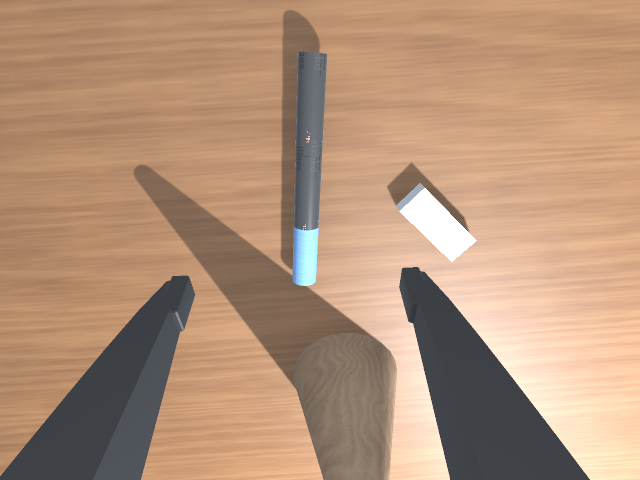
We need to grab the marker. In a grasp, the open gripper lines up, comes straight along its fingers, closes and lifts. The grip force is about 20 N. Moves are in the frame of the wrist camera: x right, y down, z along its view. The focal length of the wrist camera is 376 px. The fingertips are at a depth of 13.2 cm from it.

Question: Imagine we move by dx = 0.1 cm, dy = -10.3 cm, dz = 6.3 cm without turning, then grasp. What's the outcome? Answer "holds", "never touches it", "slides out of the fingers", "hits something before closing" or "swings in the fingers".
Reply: never touches it

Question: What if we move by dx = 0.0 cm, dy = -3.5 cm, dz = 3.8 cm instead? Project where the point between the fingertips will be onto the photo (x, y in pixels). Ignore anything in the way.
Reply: [301, 194]

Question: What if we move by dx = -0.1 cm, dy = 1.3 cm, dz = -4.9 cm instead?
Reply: [279, 362]

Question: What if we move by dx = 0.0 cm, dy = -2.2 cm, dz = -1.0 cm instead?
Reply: [294, 216]

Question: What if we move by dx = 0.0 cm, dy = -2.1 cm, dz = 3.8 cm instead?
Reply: [301, 226]
